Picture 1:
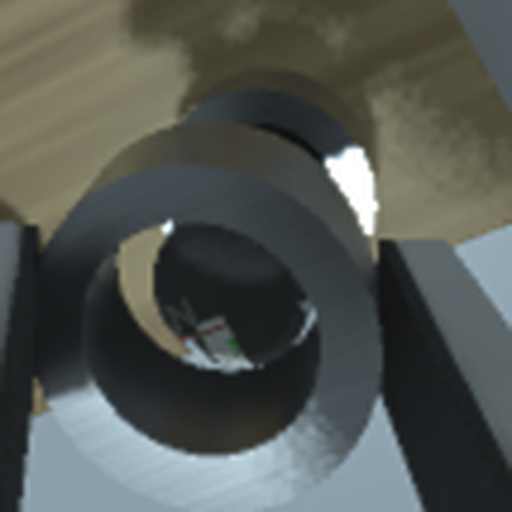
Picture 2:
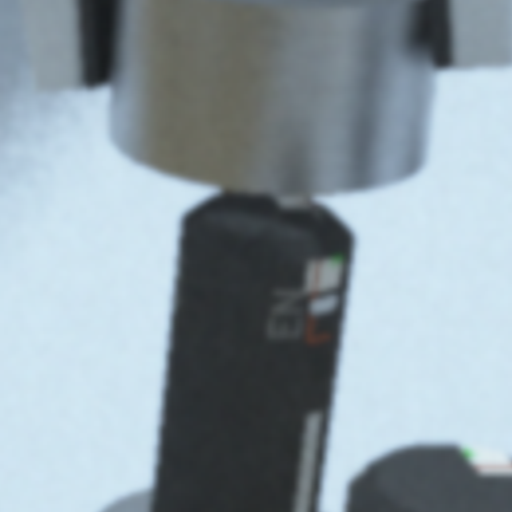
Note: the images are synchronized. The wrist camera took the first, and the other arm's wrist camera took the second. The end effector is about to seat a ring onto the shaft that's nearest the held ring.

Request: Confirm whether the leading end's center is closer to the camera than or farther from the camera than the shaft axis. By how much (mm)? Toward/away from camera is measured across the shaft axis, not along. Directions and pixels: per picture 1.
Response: closer, 6.2 mm

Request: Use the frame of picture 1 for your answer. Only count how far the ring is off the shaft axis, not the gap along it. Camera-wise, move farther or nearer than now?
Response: Farther
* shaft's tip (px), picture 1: (228, 294)
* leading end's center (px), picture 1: (218, 269)
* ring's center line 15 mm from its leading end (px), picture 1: (202, 321)
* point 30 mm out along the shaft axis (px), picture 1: (191, 406)
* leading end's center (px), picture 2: (266, 143)
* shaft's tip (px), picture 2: (269, 213)
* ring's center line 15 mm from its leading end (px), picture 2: (278, 7)
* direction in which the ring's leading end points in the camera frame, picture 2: [-0.02, 0.93, 0.36]
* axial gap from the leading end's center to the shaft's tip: 10.1 mm
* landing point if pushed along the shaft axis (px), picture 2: (255, 231)
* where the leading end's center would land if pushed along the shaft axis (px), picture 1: (229, 241)
